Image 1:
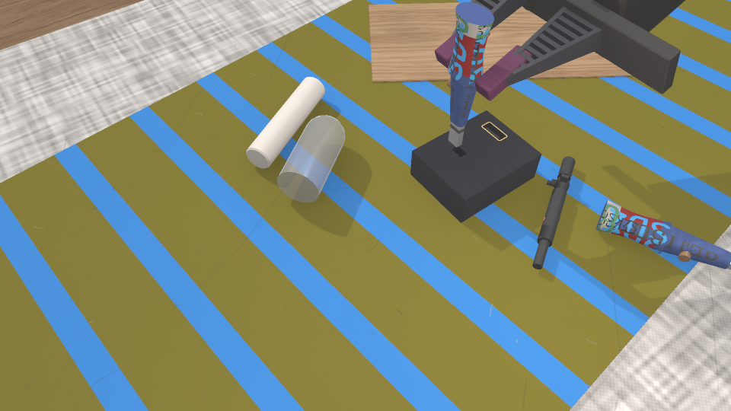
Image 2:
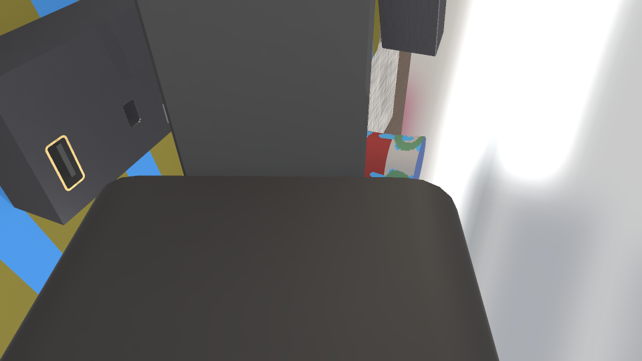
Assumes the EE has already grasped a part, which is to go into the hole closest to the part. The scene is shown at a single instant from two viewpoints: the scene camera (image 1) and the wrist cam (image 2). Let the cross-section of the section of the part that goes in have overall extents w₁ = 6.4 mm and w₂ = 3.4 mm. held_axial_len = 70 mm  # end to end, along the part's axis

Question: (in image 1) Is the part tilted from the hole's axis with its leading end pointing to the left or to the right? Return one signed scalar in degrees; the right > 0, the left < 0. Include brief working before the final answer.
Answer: Leading end at [454, 142]
50 mm back along its center line: [468, 56]
If it were straight, that would be at [468, 56]
The difference has a component of 0.0 px to the left
At about 2.46 px/mm, that's 0.0 / 2.46 = 0.0 mm
Its tail end leans asin(0.0 / 50) = 0° that way
Answer: 0

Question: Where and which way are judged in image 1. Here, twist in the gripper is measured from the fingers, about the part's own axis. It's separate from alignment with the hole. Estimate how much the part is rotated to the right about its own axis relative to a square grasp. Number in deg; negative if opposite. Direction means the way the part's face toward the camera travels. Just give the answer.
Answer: 0

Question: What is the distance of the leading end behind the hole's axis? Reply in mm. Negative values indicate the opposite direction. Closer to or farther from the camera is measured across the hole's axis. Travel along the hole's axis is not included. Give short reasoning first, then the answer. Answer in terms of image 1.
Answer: Image 1: leading end at [454, 142], hole at [459, 151]
Image 2: leading end at [168, 110], hole at [132, 113]
Let g be the gap along the axis, d the offset away from image 1's camera, and s the offset to the right in image 1
s ≈ -2.7 mm
In image 1 it looks 3.8 mm out along the axis: 0.7 g + 0.71 d = 3.8
In image 2 it looks -3.1 mm across the axis (down is positive): 0.99 d - 0.12 s = -3.1
Solving: g = 8.9 mm, d = -3.5 mm
Answer: -3.5

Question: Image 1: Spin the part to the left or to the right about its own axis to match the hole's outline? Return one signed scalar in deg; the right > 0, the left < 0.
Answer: 0
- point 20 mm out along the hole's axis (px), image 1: [464, 121]
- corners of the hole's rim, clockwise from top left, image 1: [451, 148], [457, 145], [467, 153], [460, 157]
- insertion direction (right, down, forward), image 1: [0.01, 0.62, 0.78]
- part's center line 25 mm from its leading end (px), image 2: [247, 129]
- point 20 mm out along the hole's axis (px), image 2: [193, 128]
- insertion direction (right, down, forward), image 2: [-0.92, -0.24, 0.30]
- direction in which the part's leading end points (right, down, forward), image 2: [-0.92, -0.24, 0.30]
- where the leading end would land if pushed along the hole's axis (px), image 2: [142, 104]
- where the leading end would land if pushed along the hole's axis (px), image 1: [452, 155]

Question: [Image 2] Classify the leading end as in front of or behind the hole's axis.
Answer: behind
